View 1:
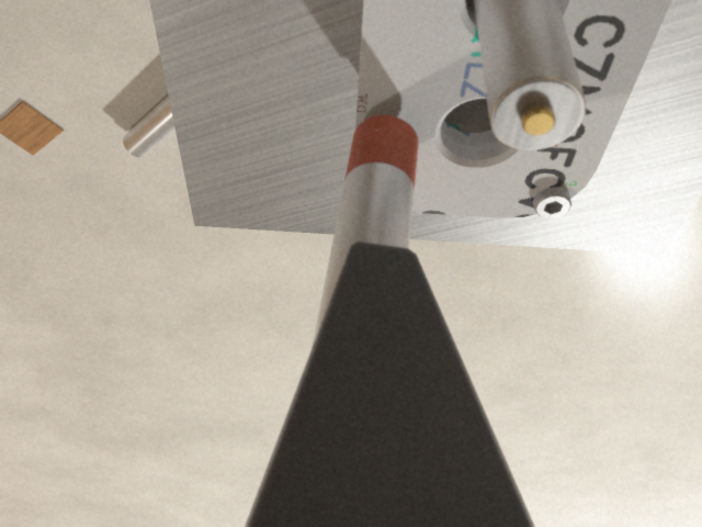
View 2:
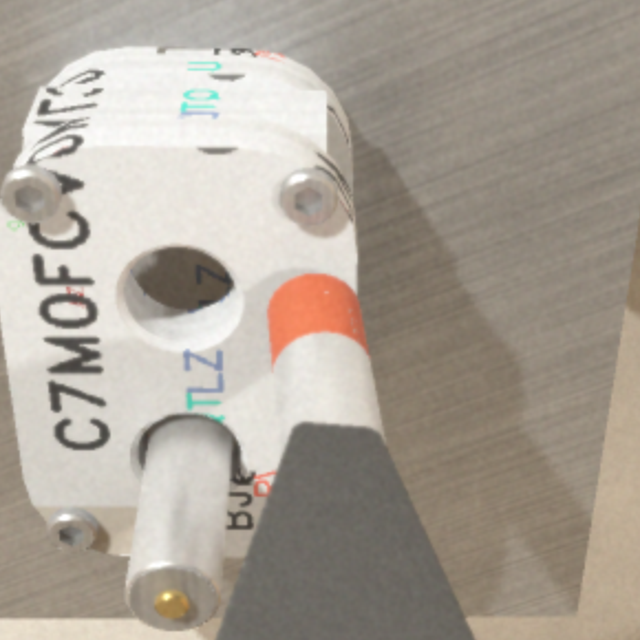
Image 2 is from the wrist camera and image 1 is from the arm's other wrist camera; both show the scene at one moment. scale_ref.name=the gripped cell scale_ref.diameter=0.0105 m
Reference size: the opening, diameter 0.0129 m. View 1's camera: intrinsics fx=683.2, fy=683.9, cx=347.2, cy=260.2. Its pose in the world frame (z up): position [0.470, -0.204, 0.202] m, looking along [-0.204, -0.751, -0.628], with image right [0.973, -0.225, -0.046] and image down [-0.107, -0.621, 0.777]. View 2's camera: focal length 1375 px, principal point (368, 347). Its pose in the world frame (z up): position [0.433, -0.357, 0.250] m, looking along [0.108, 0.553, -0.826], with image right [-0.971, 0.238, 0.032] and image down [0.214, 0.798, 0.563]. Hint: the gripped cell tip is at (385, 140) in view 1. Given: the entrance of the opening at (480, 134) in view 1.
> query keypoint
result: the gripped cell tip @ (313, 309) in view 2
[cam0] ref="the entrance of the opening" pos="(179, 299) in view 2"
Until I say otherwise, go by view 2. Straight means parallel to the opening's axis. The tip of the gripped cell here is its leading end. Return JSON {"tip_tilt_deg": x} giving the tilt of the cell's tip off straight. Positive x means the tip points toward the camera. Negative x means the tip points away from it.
{"tip_tilt_deg": 2}

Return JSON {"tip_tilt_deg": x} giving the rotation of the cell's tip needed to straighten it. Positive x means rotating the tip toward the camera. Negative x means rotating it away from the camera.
{"tip_tilt_deg": -2}

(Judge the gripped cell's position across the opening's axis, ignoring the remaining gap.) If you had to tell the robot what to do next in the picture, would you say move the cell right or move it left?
I'd say move it left.

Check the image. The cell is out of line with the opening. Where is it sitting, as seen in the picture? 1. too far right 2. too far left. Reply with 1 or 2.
1

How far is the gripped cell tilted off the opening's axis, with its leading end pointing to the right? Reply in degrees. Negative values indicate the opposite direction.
-5

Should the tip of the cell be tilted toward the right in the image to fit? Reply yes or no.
yes

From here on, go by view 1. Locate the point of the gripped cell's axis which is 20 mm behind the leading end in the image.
(372, 230)

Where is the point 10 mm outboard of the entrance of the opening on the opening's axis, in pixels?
(485, 177)

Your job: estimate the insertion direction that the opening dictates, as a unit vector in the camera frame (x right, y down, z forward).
[0.05, -0.78, 0.63]

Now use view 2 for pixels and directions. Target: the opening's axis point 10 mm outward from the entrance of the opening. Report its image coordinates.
(172, 348)

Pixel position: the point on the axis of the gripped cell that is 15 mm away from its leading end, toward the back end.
(324, 391)

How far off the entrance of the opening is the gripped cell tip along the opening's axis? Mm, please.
2.6 mm

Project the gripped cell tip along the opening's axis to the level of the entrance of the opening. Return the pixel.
(313, 297)

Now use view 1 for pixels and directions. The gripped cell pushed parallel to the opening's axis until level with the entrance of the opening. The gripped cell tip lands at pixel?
(385, 130)

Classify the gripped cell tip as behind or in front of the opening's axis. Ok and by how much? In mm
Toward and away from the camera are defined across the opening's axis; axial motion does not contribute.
In front, 2.3 mm

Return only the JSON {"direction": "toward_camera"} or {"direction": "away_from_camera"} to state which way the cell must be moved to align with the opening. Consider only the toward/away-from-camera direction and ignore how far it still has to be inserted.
{"direction": "away_from_camera"}
